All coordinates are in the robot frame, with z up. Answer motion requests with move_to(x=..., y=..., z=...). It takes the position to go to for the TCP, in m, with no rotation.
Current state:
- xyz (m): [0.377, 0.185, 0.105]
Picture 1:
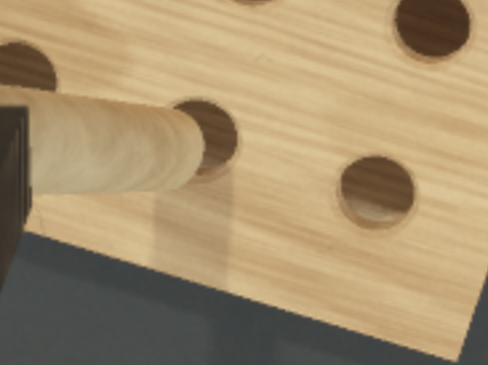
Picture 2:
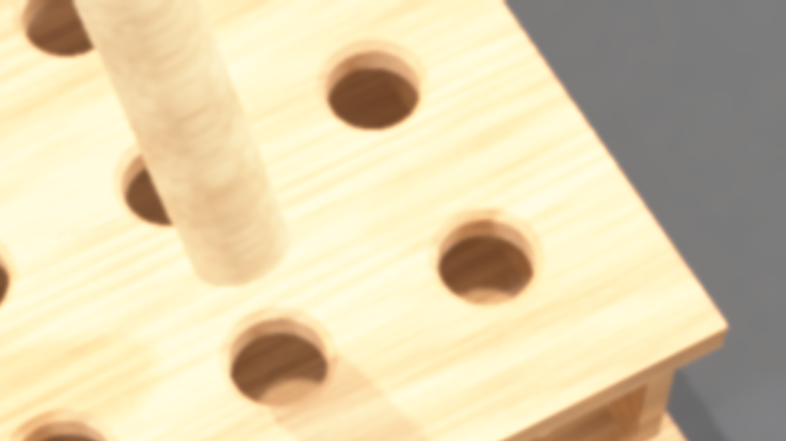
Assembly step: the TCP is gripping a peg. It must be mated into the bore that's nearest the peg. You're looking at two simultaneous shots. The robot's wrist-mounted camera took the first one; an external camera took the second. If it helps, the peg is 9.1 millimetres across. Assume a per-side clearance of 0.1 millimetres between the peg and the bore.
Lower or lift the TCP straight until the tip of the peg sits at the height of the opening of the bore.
move_to(x=0.377, y=0.185, z=0.091)
